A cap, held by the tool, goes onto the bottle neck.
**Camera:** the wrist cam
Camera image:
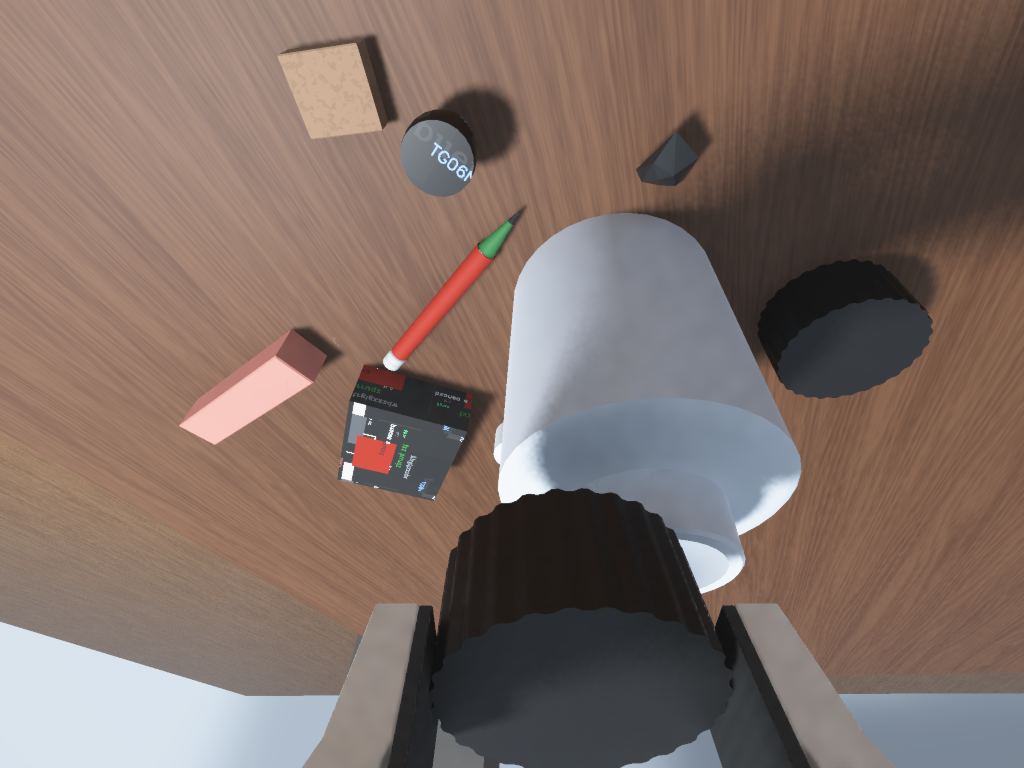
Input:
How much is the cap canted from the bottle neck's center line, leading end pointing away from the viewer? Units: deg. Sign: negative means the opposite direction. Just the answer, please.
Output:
16.2

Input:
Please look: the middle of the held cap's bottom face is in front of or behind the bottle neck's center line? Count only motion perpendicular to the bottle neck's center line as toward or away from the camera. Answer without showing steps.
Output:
in front
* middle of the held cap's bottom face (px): (564, 577)
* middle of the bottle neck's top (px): (653, 570)
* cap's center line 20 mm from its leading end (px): (577, 681)
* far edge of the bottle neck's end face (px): (651, 600)
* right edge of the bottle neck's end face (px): (741, 568)
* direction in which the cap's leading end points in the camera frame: [0.00, -0.49, 0.87]
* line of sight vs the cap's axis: 52.3°
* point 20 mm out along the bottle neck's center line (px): (669, 666)
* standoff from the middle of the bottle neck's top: 9 mm
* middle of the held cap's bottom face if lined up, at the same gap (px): (659, 609)
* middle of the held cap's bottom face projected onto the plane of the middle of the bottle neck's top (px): (563, 537)
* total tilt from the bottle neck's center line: 17.3°
